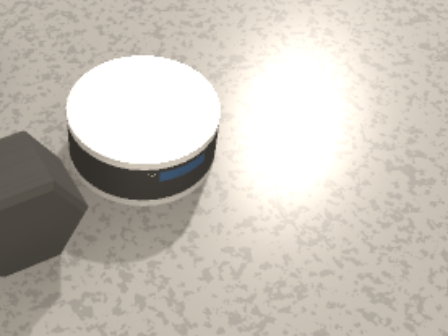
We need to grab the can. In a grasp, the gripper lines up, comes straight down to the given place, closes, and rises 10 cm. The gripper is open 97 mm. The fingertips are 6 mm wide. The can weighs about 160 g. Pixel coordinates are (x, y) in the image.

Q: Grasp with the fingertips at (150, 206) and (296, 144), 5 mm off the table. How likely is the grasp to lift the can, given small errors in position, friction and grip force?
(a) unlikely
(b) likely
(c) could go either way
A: a
